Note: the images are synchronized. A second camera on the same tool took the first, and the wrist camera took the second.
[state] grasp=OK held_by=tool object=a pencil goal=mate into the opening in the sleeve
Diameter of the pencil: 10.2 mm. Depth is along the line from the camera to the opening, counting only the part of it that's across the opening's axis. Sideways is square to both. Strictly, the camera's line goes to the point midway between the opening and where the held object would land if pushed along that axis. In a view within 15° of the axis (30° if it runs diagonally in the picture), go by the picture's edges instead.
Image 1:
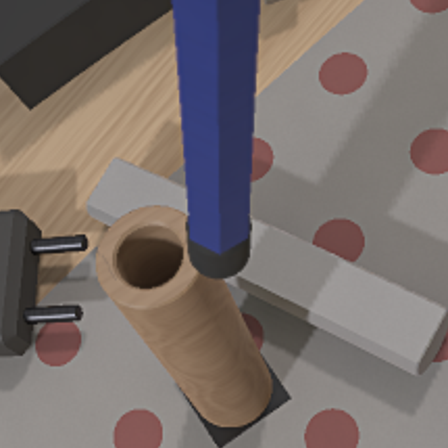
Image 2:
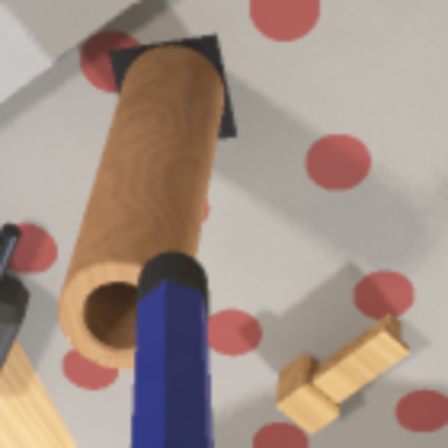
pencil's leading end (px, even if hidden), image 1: (219, 252)
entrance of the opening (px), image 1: (148, 255)
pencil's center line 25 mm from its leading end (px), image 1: (218, 185)
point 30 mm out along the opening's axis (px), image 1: (98, 174)
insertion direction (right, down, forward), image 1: [0.16, 0.27, 0.95]
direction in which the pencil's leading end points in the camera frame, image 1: [-0.03, 0.24, 0.97]
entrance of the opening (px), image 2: (120, 317)
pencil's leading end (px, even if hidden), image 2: (172, 282)
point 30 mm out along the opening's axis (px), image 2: (93, 435)
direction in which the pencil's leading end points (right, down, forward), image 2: [0.00, -0.51, 0.86]
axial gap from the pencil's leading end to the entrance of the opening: 7.9 mm
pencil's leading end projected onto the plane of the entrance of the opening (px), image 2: (178, 254)
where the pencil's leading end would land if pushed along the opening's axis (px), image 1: (228, 271)

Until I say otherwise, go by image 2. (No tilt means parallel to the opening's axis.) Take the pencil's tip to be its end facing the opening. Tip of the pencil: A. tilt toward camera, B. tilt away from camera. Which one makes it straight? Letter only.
A

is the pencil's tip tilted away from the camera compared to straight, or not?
yes

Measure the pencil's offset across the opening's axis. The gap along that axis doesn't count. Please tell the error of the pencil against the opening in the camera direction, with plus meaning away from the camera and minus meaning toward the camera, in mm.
-13.2 mm

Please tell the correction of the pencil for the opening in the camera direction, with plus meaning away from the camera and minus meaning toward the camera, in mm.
+13.2 mm
